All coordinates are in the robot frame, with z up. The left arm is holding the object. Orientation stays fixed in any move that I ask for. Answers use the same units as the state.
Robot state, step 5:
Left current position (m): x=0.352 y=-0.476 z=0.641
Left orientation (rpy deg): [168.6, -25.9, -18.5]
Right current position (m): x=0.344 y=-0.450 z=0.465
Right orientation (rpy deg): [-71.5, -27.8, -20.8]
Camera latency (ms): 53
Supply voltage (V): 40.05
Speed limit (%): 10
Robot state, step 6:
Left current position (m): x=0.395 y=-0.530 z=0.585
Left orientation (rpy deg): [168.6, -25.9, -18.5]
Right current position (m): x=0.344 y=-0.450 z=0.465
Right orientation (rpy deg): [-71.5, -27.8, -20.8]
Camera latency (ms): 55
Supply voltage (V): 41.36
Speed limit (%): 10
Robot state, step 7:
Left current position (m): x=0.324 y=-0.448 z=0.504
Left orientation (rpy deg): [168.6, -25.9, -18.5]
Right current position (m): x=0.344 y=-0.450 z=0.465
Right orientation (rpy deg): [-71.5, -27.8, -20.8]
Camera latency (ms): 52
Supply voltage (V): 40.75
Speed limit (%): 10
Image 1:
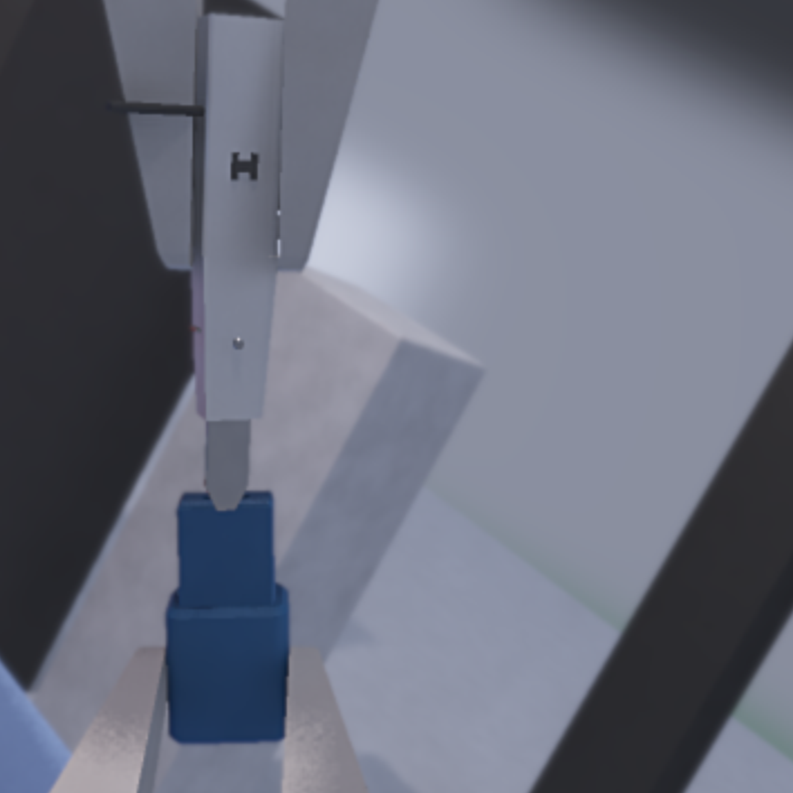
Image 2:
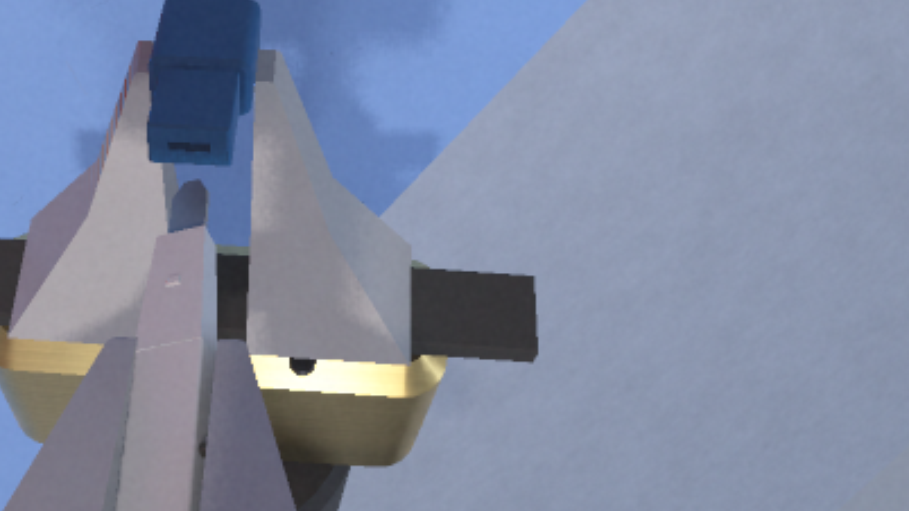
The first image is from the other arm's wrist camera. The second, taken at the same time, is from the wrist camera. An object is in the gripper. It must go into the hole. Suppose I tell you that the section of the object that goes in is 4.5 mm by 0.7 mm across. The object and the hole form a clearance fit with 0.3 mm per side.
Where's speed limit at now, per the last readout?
10%
